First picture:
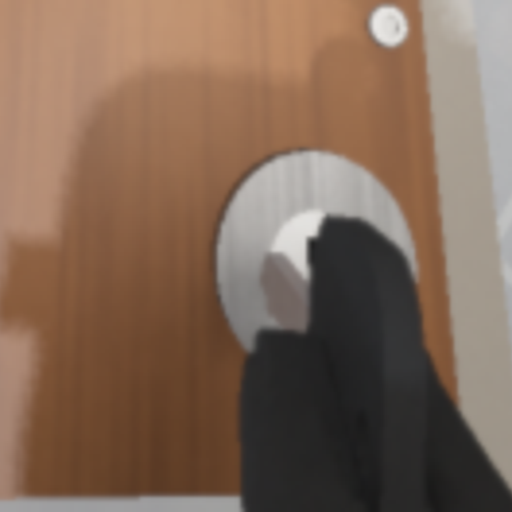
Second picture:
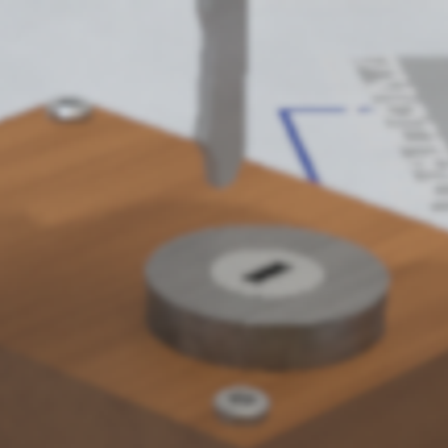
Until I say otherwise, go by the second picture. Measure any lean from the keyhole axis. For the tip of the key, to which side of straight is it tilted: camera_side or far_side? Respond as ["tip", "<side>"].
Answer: ["tip", "far_side"]

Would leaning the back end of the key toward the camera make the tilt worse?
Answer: Yes

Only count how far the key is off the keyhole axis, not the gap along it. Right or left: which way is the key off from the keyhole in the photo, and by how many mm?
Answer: Left, 6 mm

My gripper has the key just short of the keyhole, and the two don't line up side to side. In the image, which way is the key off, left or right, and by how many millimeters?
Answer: Left, 6 mm

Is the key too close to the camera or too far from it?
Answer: Too far
